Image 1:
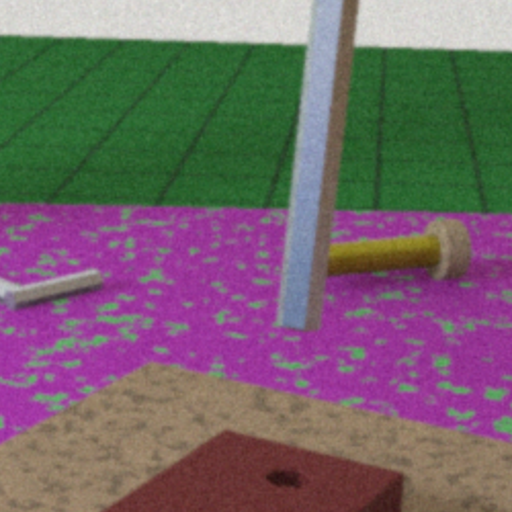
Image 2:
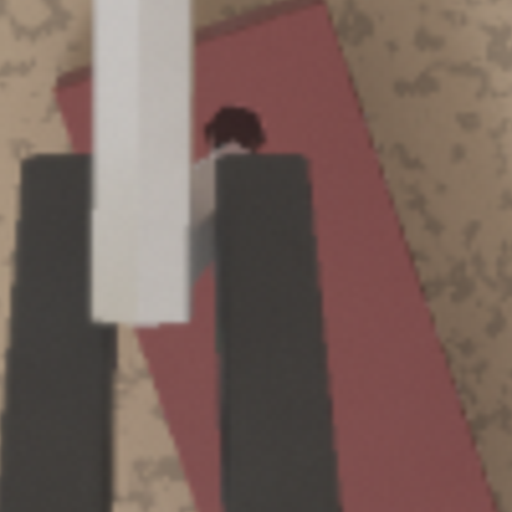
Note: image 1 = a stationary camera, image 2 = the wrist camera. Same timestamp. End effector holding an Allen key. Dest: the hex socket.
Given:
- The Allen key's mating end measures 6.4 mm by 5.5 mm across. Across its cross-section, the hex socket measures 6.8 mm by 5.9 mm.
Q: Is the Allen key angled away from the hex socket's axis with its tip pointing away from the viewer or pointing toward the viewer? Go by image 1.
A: Toward
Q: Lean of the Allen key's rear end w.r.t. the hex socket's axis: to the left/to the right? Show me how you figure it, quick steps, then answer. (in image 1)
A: Tip at (297, 327)
30 mm back along its center line: (323, 107)
If it were straight, that would be at (306, 110)
The difference has a component of 17.4 px to the right
At about 7.55 px/mm, that's 17.4 / 7.55 = 2.3 mm
Its rear end leans asin(2.3 / 30) = 4° that way, so its tip points to the left
=> Right
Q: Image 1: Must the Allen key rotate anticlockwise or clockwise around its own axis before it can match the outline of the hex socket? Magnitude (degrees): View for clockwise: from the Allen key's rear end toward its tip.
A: Anticlockwise, 18 degrees
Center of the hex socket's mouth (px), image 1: (288, 477)
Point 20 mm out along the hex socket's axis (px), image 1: (293, 348)
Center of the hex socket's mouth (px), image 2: (235, 134)
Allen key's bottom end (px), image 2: (232, 175)
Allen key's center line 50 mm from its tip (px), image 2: (187, 218)
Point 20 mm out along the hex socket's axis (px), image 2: (235, 178)
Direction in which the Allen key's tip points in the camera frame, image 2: [0.11, 0.13, 0.99]
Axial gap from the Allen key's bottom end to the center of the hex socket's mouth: 22.7 mm
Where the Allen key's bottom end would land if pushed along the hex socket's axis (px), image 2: (232, 124)
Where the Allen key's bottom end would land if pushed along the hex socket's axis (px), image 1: (292, 474)
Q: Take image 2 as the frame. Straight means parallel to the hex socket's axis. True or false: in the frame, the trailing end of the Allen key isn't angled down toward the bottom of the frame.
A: True
